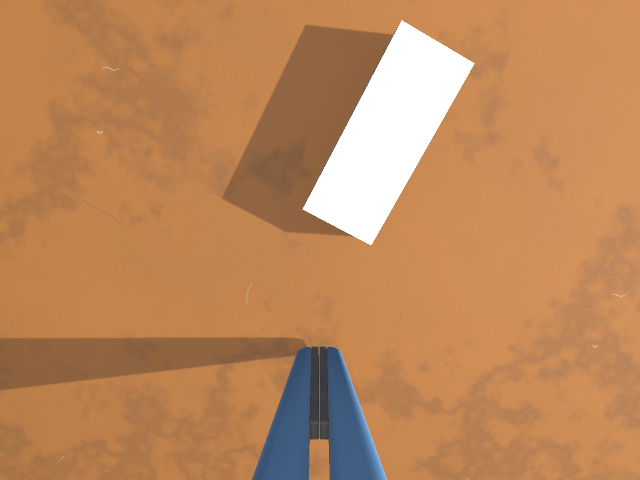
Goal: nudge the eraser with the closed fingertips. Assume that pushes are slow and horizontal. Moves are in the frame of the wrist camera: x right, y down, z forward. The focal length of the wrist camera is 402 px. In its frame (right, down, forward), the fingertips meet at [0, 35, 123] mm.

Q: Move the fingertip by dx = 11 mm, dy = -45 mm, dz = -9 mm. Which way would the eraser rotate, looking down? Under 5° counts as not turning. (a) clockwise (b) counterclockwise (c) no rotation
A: c

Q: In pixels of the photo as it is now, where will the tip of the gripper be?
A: [358, 202]

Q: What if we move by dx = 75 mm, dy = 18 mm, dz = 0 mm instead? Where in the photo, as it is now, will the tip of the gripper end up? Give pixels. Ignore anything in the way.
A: [563, 410]
